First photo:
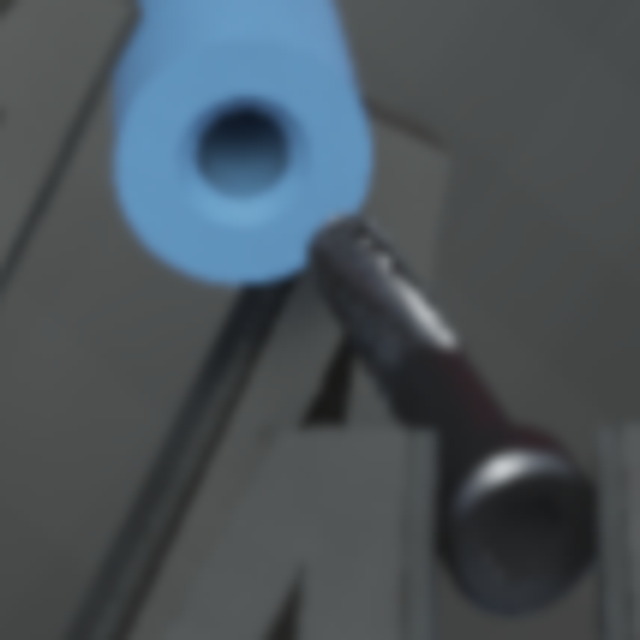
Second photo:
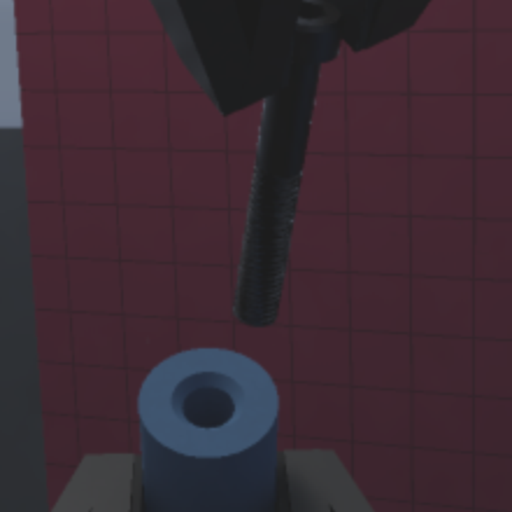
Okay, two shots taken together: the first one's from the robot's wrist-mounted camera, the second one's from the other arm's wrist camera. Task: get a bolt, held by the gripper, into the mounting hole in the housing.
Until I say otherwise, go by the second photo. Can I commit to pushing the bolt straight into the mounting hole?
No. Tilt the bolt's tail end 7° to the left and 5° toward the viewer, pivoting on its tip. Move the bolt 0.0041 m to the left and 0.0012 m toward the viewer. Then guide it straight in.
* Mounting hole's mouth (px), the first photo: (244, 161)
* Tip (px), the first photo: (345, 251)
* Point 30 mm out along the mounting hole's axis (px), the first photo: (287, 441)
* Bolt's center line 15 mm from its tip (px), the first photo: (430, 386)
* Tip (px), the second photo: (255, 313)
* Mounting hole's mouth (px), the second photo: (208, 399)
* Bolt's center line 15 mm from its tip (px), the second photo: (279, 164)
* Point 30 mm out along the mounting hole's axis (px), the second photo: (204, 121)
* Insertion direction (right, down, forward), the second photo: [0.02, 0.85, 0.53]
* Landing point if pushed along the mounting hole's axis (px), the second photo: (253, 389)
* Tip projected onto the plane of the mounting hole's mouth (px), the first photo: (328, 176)
